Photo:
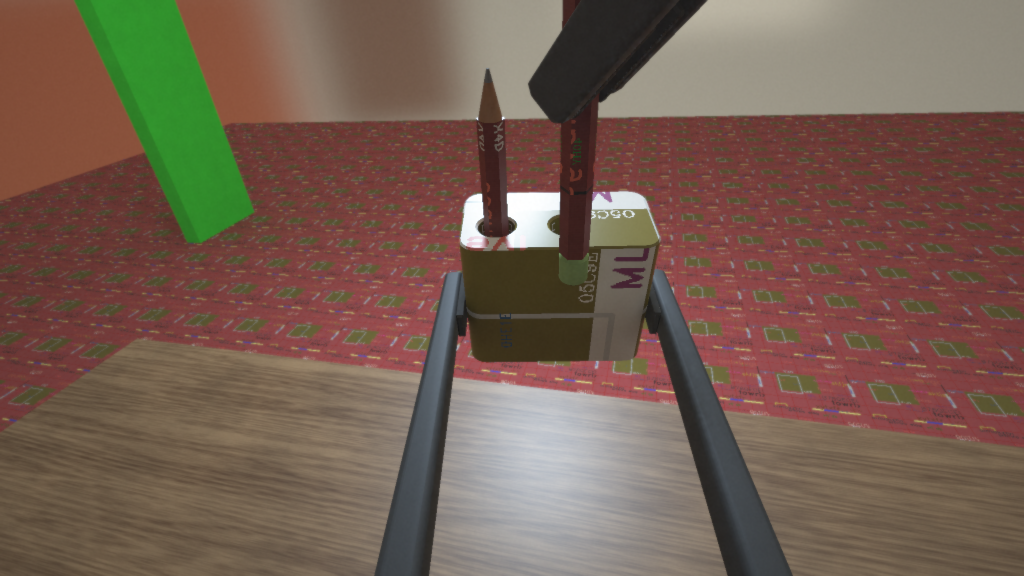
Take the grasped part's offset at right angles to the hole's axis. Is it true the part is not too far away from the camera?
Yes
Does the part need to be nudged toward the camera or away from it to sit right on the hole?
Away from it
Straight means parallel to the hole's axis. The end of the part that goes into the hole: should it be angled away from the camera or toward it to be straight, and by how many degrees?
Toward the camera, 2°
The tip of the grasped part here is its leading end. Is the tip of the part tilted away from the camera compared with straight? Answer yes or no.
yes
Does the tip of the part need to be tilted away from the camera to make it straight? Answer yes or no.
no
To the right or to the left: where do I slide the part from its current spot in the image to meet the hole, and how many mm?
To the left, 2 mm
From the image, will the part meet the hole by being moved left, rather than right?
Yes
